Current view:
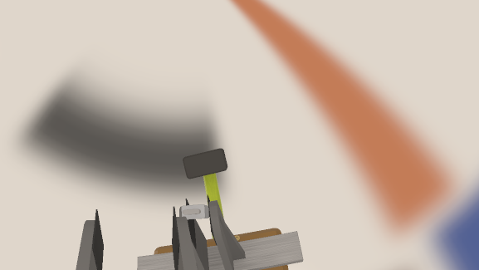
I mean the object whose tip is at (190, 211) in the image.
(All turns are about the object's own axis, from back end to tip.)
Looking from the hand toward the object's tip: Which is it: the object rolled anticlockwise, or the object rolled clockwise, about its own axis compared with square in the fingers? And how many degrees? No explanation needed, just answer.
6 deg anticlockwise

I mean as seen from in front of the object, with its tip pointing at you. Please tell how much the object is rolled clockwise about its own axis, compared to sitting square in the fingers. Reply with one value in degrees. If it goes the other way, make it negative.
6
